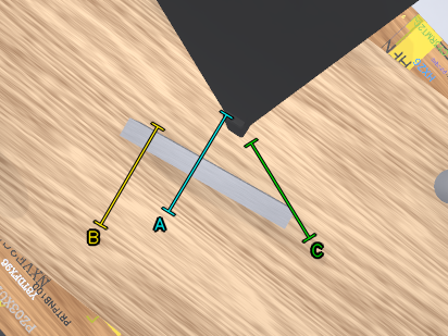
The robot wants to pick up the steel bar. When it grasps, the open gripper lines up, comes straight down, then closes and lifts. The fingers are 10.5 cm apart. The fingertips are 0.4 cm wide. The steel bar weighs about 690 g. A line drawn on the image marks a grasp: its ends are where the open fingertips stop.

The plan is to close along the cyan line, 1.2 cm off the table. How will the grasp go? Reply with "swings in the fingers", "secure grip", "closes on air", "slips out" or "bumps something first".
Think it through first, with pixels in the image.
Open fingertips: (168, 211) and (226, 114)
Way in: clear.
The fingers overlap it by 1.7 cm from their tips.
Width at the pads: 1.7 cm
Once gripped, the pads press on it head-on.
Weight: about 690 g
Center of mass: (208, 172), 1.4 cm horizontally from the middle of where it's gripped
The pads can hold that.
Answer: secure grip
